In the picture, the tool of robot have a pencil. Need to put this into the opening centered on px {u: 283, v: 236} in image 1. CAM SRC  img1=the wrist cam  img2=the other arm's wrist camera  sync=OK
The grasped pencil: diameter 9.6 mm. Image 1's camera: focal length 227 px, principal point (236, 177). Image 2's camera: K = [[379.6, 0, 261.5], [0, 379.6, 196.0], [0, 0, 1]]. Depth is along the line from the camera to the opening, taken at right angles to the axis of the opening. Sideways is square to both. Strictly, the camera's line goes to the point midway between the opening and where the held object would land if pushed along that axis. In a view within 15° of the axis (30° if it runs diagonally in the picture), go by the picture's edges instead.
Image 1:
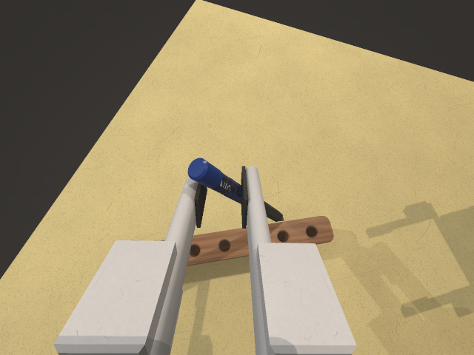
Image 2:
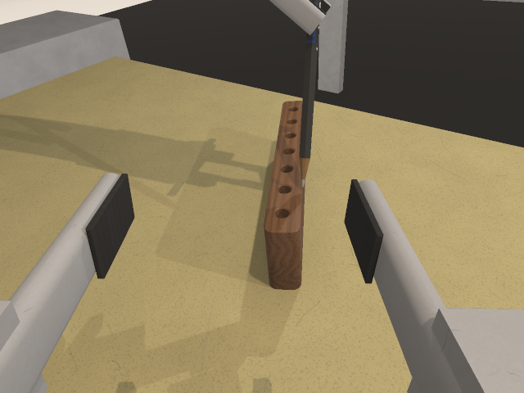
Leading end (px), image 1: (283, 220)
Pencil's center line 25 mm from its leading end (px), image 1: (276, 216)
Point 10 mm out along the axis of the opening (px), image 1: (285, 235)
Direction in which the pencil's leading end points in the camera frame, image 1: [0.42, 0.30, 0.86]
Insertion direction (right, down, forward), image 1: [-0.03, 0.35, 0.94]
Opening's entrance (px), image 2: (284, 188)
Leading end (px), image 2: (302, 186)
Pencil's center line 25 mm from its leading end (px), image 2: (304, 154)
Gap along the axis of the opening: 4.3 mm
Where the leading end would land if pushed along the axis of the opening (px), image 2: (302, 191)
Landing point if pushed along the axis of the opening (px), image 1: (282, 221)

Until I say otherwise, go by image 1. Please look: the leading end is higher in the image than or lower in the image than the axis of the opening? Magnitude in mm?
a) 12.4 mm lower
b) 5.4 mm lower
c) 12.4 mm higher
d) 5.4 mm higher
c

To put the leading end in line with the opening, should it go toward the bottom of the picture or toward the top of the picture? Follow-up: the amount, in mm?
12.4 mm down

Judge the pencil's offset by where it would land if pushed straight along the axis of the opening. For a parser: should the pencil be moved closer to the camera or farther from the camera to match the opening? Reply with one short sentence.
It should be moved closer to the camera.

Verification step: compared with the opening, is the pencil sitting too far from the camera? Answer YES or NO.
YES

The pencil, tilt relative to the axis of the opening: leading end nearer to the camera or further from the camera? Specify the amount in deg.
24° further

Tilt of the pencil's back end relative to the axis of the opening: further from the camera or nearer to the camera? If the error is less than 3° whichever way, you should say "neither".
Nearer

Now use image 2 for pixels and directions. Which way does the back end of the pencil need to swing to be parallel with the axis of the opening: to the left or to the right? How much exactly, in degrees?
5° left

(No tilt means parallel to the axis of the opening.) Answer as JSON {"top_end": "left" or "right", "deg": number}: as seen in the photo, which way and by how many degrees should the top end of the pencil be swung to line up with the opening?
{"top_end": "left", "deg": 5}
